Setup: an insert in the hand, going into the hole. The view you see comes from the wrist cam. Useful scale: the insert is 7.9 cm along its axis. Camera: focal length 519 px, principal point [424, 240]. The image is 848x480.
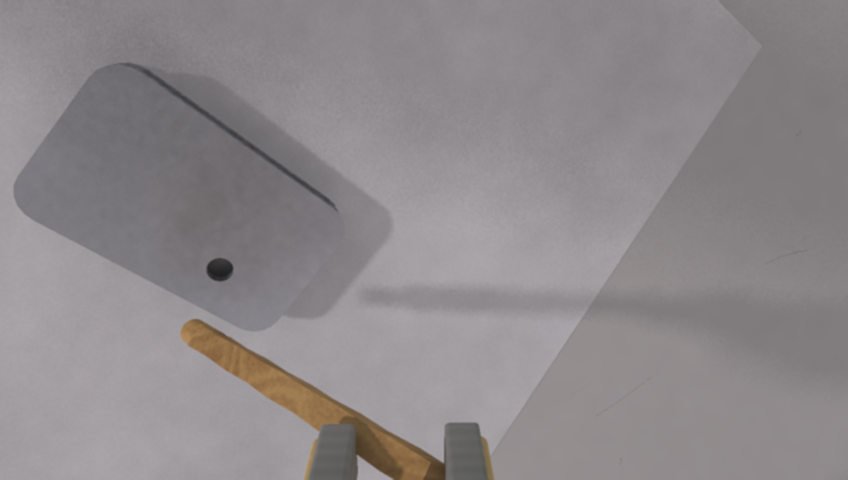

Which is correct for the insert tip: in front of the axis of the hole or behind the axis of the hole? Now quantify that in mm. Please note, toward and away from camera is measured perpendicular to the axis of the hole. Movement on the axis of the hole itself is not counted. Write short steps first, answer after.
Tip at [192, 330], hole at [220, 269]
Gap along the axis ≈ 20.6 mm
Pushed straight in, it lands at [199, 295]
Its miss has a component of 28.0 px away from the viewer
Scale that way ≈ 3.08 px/mm
Offset = 28.0 / 3.08 = 9.1 mm
Final answer: behind, 9.1 mm
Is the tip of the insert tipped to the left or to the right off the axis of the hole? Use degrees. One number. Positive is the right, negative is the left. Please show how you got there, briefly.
Tip at [192, 330]
50 mm back along its center line: [321, 410]
If it were straight, that would be at [164, 472]
The difference has a component of 149.6 px to the right
At about 5.43 px/mm, that's 149.6 / 5.43 = 27.6 mm
Its tail end leans asin(27.6 / 50) = 34° that way, so its tip points to the left
Final answer: -34
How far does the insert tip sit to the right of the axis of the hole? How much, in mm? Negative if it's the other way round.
-4.6
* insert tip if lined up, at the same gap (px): [216, 301]
